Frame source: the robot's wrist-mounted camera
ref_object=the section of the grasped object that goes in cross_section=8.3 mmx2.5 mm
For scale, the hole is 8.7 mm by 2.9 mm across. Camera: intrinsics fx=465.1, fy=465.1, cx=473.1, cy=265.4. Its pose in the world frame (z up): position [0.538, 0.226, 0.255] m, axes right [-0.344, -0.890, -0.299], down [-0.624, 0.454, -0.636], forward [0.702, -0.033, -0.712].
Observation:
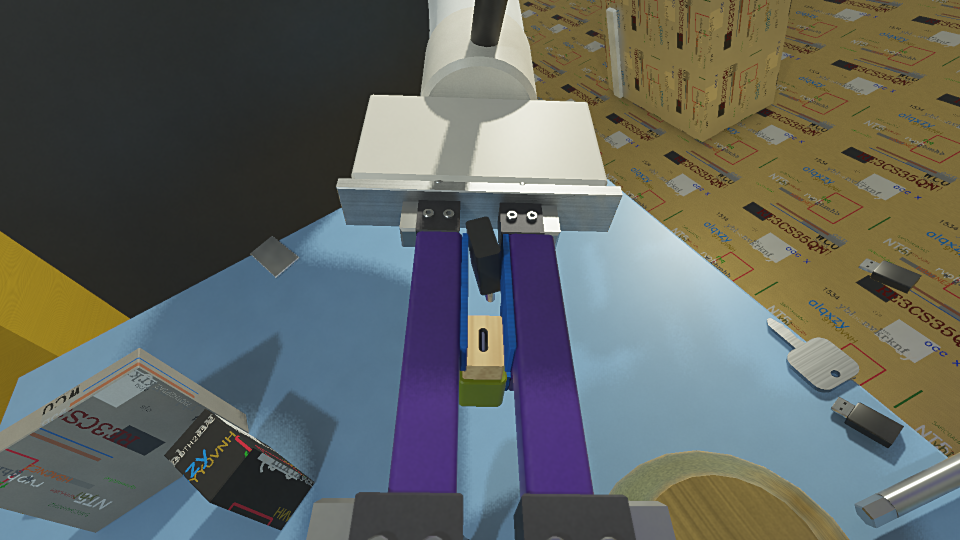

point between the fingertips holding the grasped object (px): [484, 246]
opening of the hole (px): [483, 339]

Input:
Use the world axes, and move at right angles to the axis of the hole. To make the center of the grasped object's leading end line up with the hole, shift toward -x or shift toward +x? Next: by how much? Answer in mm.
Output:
3.3 mm -x

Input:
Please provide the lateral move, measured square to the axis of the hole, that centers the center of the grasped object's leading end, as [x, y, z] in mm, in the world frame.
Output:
[-3.3, 1.5, 0.1]
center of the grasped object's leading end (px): [487, 290]

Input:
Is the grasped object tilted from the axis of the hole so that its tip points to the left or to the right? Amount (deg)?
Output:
6° right

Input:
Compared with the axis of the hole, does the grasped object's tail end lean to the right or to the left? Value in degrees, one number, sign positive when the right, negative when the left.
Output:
-6

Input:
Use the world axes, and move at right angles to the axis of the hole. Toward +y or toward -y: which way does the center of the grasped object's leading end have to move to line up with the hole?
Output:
+y
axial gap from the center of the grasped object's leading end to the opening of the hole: 19.3 mm
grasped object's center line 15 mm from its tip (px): [484, 259]

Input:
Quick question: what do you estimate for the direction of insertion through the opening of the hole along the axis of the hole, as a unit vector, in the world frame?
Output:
[0.12, 0.31, -0.94]

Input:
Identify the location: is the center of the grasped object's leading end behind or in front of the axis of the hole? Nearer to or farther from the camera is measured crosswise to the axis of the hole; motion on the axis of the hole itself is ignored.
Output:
behind

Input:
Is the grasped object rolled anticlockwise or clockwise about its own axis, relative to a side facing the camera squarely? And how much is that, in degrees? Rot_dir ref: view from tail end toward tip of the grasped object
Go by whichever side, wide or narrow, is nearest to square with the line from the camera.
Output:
10° anticlockwise

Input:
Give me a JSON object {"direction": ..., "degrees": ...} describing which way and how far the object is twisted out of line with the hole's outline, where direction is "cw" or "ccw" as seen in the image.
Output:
{"direction": "ccw", "degrees": 14}

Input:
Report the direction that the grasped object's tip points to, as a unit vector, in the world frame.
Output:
[0.21, 0.16, -0.96]

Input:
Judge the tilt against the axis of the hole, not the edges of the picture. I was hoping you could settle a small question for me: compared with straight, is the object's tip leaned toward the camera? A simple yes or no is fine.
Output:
No

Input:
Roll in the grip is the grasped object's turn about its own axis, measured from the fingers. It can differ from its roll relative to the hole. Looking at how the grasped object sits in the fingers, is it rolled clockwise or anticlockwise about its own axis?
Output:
anticlockwise
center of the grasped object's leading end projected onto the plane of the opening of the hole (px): [483, 329]
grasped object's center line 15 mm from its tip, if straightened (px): [491, 252]
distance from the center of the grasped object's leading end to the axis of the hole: 3.7 mm
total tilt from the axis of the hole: 11°
